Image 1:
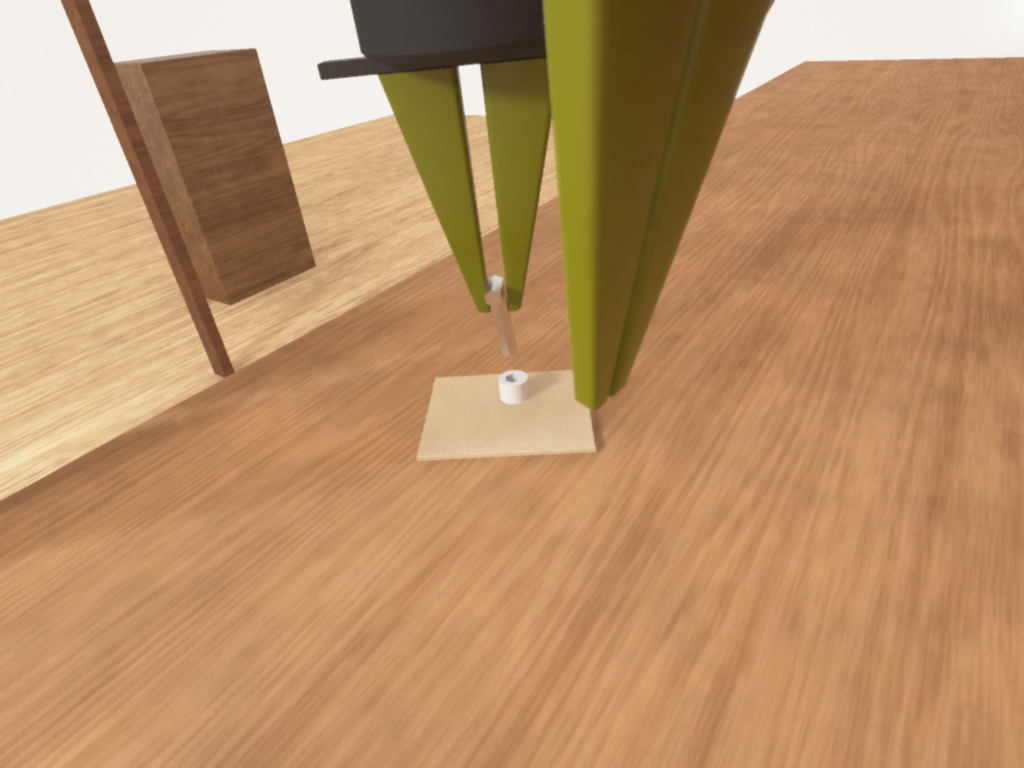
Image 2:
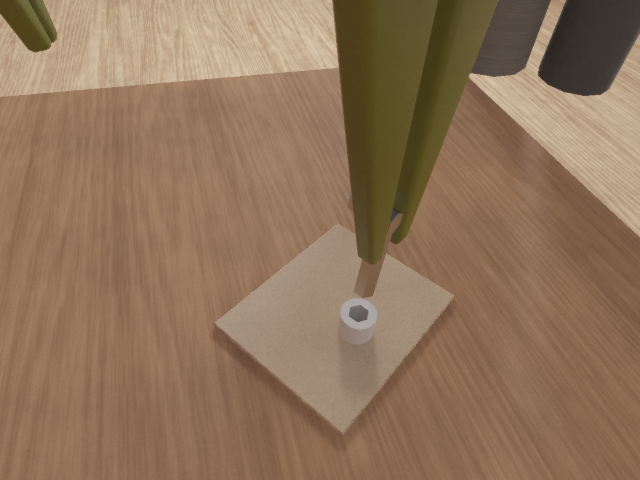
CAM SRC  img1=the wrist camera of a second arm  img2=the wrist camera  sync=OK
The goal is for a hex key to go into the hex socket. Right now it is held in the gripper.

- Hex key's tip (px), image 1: (510, 353)
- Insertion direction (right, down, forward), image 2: [-0.06, 0.69, 0.72]
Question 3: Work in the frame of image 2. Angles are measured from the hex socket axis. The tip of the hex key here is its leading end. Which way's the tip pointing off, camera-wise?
Toward the camera.
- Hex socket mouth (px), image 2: (358, 313)
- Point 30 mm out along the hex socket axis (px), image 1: (508, 327)
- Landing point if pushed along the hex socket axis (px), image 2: (358, 313)
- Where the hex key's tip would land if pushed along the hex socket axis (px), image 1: (512, 377)
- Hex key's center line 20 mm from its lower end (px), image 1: (502, 318)
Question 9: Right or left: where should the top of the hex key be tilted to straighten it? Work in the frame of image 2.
left
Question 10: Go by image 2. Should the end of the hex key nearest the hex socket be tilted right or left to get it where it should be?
right
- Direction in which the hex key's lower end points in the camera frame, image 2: [-0.13, 0.74, 0.66]
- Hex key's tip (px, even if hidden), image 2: (363, 290)
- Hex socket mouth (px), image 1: (513, 378)
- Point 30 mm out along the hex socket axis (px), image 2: (368, 266)
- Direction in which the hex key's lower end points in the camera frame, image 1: [0.19, 0.83, 0.53]
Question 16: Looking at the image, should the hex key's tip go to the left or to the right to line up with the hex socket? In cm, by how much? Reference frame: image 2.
0.01 cm left
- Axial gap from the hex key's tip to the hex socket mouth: 1.52 cm
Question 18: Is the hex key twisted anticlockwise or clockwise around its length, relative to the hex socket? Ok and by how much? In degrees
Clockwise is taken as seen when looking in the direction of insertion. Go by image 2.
2° clockwise
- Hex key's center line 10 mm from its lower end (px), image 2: (368, 273)
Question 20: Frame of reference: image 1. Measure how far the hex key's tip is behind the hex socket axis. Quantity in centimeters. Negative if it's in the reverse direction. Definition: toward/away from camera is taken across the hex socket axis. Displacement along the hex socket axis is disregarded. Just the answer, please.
0.00
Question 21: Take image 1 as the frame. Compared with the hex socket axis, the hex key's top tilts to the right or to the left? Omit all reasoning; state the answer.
Left
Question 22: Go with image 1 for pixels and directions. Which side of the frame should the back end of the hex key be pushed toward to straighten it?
Right
